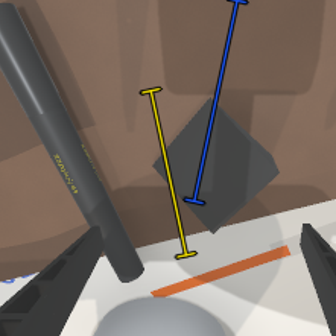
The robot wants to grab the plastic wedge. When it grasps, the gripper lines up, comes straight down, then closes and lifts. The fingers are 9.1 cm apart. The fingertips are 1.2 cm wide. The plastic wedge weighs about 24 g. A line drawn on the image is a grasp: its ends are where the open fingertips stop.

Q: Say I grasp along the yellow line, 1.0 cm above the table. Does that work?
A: No.
